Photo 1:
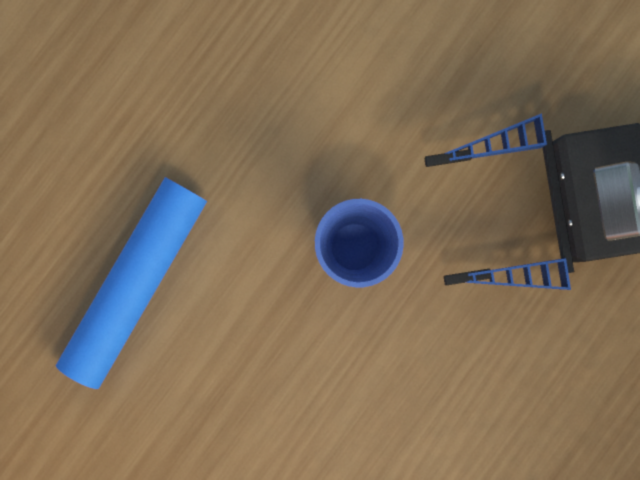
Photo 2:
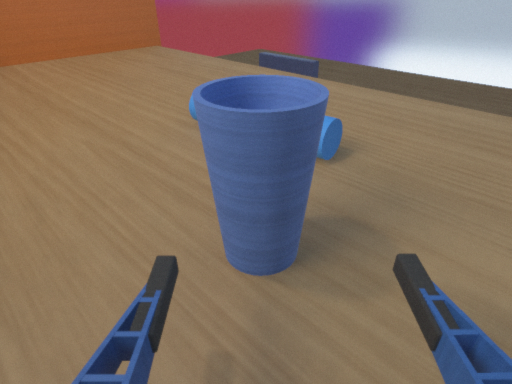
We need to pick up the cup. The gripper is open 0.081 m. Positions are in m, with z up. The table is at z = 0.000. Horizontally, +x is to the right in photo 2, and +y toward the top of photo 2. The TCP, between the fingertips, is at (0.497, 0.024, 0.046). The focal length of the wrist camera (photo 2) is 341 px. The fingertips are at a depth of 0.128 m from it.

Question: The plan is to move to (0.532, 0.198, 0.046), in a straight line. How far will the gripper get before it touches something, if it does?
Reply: About 0.049 m

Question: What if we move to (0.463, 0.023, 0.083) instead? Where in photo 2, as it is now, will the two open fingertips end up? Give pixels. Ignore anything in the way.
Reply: (56, 179) and (311, 176)

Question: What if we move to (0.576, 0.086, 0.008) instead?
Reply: (341, 235) and (480, 234)

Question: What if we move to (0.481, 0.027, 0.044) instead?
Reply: (140, 262) and (350, 260)

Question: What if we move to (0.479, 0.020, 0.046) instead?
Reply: (126, 272) and (348, 270)

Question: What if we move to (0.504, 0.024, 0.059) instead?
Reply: (194, 235) and (422, 234)

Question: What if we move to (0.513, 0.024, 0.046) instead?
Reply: (221, 263) and (437, 261)

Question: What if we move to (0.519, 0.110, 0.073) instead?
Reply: (242, 116) and (389, 114)

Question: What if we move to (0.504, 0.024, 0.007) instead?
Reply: (206, 328) and (393, 327)
